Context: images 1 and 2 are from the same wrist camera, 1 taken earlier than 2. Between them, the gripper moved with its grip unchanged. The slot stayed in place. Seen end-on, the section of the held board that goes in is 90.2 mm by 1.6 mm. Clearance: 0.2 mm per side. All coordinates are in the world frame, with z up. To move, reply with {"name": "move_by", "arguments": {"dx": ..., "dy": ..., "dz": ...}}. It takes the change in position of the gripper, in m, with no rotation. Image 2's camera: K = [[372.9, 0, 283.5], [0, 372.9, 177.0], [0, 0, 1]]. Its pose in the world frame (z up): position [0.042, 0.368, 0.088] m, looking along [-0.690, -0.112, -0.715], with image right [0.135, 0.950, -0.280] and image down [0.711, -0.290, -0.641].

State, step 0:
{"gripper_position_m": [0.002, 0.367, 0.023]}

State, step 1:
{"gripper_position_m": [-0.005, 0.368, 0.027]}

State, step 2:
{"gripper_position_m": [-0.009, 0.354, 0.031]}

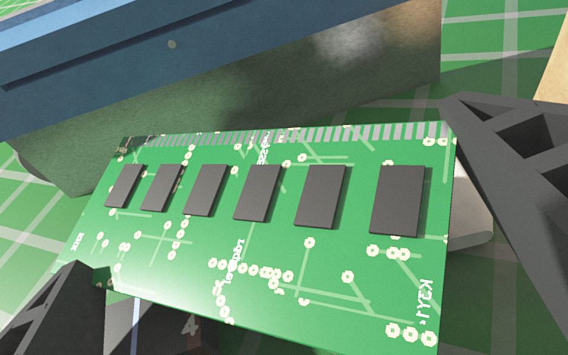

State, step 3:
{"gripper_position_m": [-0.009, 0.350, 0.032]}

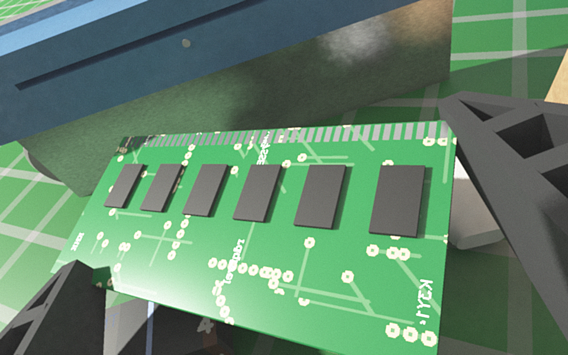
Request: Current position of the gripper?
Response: [-0.009, 0.350, 0.032]

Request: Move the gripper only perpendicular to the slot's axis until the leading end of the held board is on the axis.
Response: {"name": "move_by", "arguments": {"dx": 0.000, "dy": -0.009, "dz": 0.019}}
